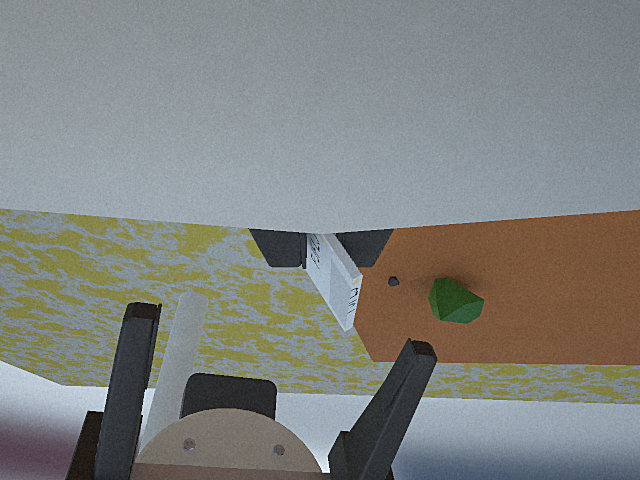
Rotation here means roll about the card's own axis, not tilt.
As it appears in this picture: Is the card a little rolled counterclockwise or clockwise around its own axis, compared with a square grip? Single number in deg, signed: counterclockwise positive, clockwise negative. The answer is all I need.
31

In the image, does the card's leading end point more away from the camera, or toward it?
away

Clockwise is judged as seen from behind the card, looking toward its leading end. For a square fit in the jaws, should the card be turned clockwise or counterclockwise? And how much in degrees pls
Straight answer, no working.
clockwise, 31°

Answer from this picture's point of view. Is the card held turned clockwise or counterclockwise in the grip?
counterclockwise

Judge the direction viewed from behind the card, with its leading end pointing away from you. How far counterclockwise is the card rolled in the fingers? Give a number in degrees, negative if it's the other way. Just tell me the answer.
31
